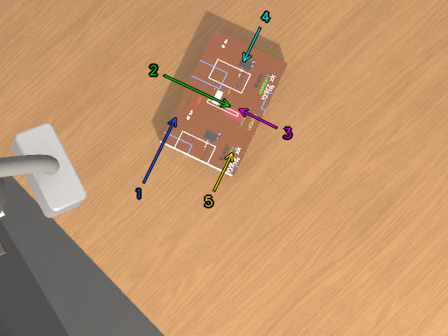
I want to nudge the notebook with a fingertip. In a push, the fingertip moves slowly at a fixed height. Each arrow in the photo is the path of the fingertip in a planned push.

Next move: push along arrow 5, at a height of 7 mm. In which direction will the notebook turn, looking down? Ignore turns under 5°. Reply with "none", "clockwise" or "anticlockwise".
anticlockwise
